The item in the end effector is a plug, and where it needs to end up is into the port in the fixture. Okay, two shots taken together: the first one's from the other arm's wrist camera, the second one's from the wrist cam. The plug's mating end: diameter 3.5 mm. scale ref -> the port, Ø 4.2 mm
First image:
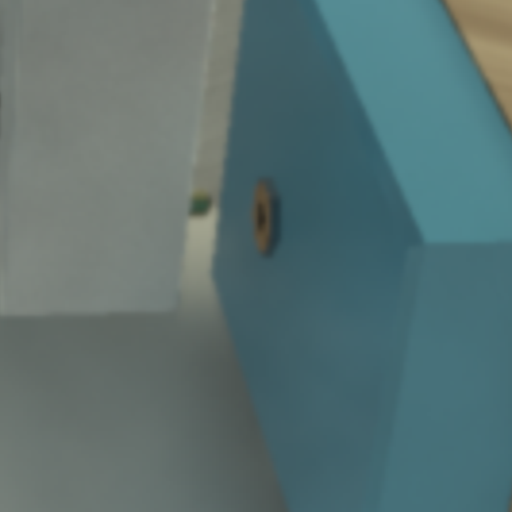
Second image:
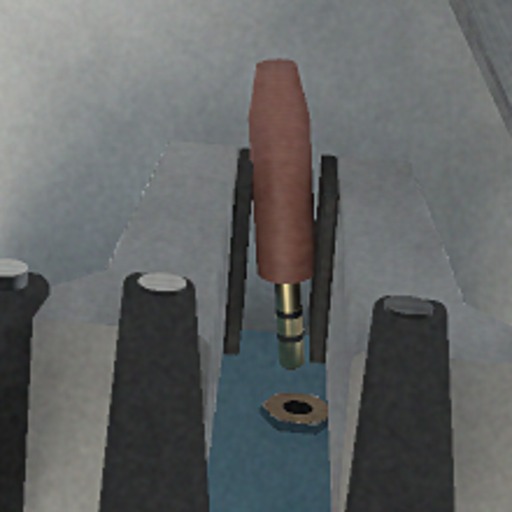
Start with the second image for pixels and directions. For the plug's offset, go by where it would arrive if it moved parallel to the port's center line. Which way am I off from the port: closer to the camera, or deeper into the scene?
Closer to the camera.

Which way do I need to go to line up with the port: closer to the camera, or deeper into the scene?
Deeper into the scene.

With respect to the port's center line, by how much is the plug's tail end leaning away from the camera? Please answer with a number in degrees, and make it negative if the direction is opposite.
-5

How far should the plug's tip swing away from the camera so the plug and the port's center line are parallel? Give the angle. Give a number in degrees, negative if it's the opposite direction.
-5

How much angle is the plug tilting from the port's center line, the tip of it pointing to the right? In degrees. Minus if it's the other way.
7

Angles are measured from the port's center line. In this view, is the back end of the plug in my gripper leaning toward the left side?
Yes
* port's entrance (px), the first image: [261, 217]
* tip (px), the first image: [207, 203]
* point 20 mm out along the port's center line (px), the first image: [108, 221]
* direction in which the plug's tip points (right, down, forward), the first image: [0.95, -0.02, 0.32]
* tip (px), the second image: [291, 365]
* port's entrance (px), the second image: [297, 407]
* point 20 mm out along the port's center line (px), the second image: [308, 270]
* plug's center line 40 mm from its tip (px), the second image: [277, 84]
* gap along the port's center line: 8 mm
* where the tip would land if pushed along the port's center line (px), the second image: [287, 417]
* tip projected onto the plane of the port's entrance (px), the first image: [266, 201]

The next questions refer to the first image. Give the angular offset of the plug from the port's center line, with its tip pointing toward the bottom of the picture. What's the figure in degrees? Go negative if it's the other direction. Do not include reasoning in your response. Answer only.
0
